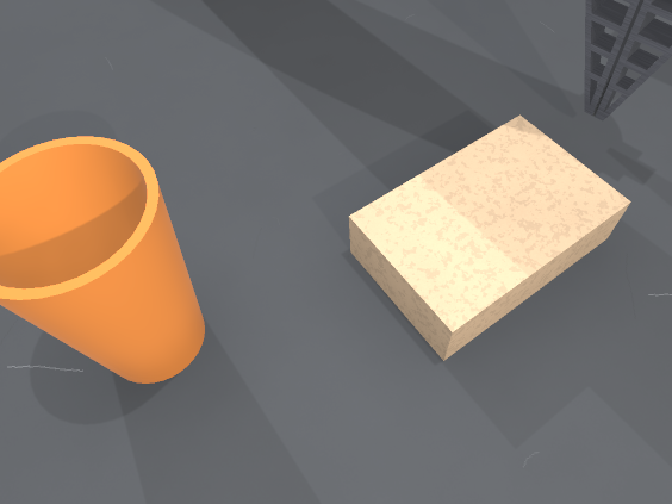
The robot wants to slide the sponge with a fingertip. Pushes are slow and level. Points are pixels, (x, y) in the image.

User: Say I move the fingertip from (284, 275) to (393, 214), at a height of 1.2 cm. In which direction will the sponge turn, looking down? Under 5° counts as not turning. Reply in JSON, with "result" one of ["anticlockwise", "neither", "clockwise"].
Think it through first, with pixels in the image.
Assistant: In the image, it goes mostly right.
The center of mass is at (484, 228).
The push's line passes above the center of mass.
Pushing right, above the center of mass, turns it clockwise.
Answer: {"result": "clockwise"}
